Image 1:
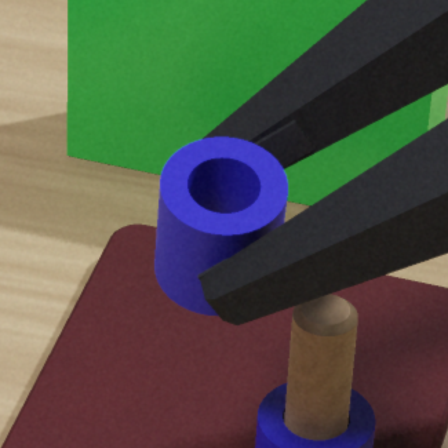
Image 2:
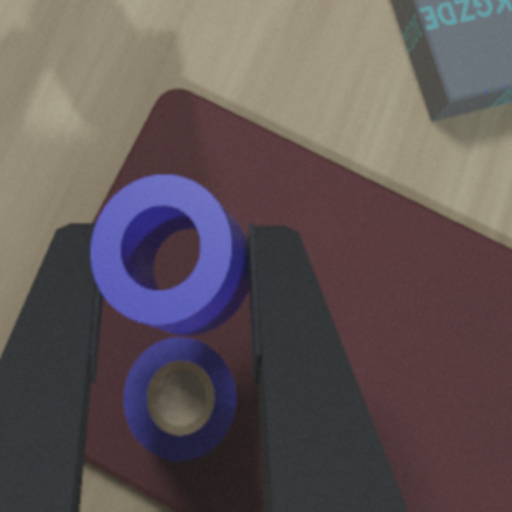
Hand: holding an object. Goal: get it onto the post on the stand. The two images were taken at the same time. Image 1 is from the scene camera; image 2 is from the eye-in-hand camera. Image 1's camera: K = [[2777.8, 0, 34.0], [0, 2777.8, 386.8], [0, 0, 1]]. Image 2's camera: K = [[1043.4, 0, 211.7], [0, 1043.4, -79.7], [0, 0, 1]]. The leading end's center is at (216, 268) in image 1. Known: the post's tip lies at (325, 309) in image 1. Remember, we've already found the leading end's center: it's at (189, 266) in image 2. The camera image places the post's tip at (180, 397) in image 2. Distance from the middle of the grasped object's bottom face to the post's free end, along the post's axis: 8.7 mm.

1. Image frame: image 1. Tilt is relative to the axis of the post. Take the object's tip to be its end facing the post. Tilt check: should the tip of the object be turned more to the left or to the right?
right

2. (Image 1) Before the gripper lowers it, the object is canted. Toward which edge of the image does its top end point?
Right

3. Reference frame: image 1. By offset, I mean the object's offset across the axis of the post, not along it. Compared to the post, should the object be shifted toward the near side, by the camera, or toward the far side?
Toward the far side, 2.9 mm.

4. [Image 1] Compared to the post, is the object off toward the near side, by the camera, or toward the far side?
Toward the near side, 2.9 mm.

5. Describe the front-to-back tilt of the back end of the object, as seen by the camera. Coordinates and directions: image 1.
Leaning toward the camera
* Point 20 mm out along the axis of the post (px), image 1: (335, 202)
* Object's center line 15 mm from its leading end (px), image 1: (222, 202)
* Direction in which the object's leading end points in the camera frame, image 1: [-0.01, 0.59, 0.81]
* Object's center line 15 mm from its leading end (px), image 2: (166, 251)
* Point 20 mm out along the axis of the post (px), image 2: (181, 396)
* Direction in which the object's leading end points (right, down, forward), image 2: [0.18, 0.43, 0.89]
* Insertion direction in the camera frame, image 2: [-0.03, 0.42, 0.91]
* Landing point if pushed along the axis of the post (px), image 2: (188, 273)
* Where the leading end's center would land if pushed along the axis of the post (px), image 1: (213, 313)
